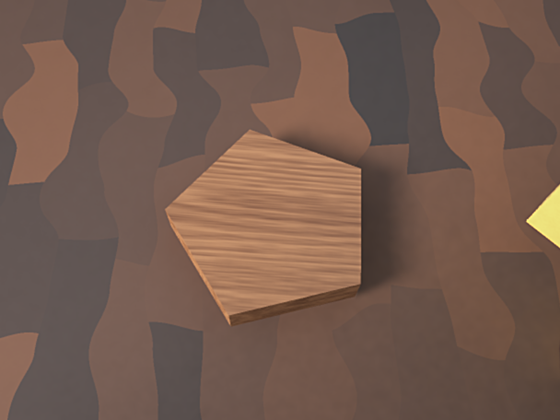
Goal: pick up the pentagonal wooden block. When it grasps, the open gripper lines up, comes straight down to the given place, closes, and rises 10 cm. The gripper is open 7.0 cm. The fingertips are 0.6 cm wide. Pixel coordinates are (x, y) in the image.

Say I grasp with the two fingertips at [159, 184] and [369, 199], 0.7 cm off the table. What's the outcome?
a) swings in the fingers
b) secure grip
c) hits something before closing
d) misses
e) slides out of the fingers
b
